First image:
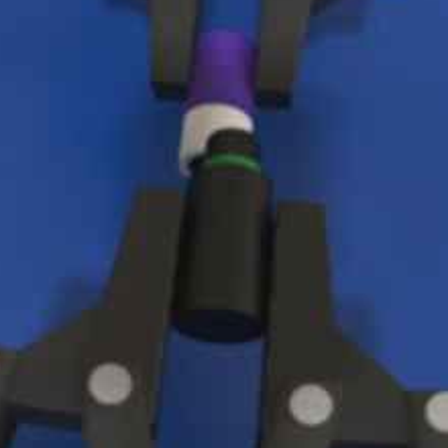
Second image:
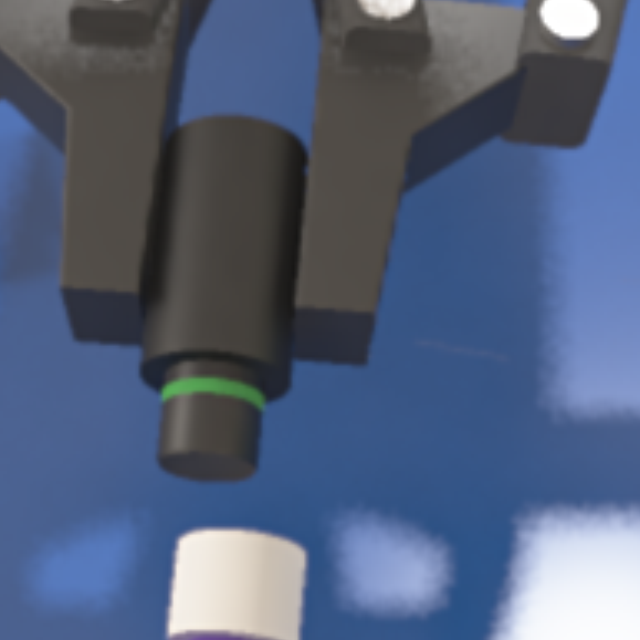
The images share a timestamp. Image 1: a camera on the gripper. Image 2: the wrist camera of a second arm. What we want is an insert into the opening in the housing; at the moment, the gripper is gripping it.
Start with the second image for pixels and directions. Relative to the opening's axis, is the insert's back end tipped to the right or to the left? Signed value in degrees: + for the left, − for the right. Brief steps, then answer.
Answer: Leading end at (206, 467)
20 mm back along its center line: (229, 229)
If it were straight, that would be at (234, 233)
The difference has a component of 5.3 px to the left
At about 12.56 px/mm, that's 5.3 / 12.56 = 0.4 mm
Its back end leans asin(0.4 / 20) = 1° that way, so its leading end points to the right
So: 1

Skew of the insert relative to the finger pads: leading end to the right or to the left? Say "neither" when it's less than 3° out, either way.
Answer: neither

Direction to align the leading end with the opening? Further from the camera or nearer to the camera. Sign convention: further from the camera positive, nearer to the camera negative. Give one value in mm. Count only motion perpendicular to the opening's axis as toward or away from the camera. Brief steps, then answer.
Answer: The second image: leading end at (206, 467), opening at (242, 550)
The first image: leading end at (233, 142), opening at (212, 168)
Let g be the gap along the axis, d the offset away from the second image's camera, and s the offset to the right in the second image
s ≈ -3.4 mm
In the second image it looks 5.8 mm out along the axis: 0.96 g - 0.29 d = 5.8
In the first image it looks -3.8 mm out along the axis: 0.86 g + 0.5 d + 0.04 s = -3.8
Solving: g = 2.5 mm, d = -11.7 mm
So: 11.7
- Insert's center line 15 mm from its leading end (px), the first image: (226, 239)
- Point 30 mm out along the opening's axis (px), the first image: (190, 359)
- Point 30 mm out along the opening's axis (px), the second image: (275, 228)
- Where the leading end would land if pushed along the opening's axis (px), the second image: (203, 500)
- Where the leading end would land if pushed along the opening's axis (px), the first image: (235, 127)
